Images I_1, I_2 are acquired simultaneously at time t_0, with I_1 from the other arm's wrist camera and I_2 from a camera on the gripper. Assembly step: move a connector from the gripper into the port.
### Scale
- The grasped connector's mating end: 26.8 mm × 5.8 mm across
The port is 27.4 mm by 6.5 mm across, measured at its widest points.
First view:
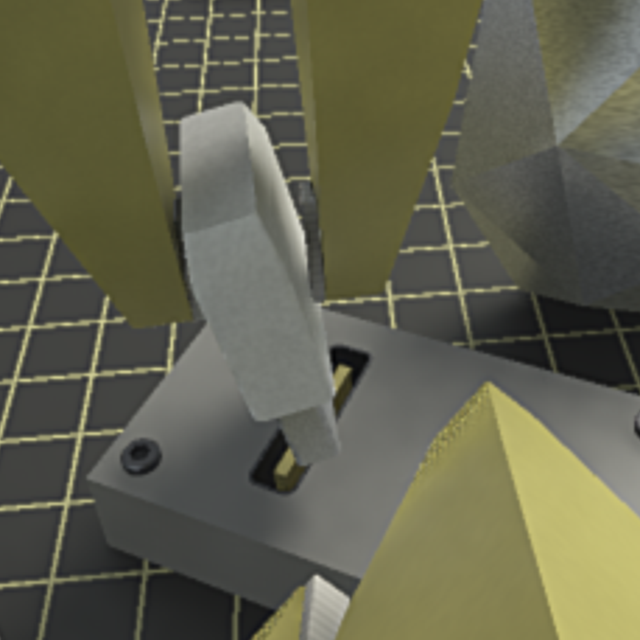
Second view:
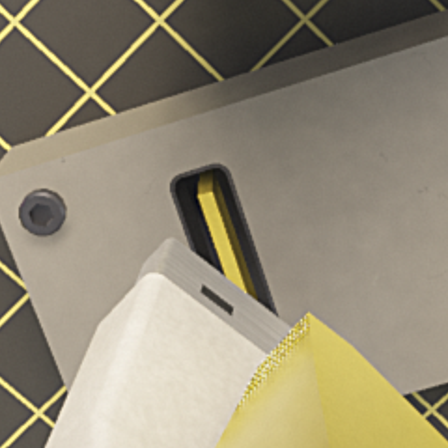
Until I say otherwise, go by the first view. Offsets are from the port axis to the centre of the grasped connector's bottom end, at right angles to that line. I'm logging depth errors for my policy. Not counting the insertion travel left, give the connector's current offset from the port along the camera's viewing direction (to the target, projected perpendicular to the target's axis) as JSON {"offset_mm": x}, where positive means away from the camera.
{"offset_mm": -2.5}
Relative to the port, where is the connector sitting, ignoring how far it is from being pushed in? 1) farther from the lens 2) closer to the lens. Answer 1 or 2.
2
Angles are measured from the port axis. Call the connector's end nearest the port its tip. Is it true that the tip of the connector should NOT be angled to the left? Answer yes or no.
no
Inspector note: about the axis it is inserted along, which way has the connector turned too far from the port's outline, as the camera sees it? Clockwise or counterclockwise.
counterclockwise
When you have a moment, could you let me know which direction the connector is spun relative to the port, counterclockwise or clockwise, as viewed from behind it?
Counterclockwise
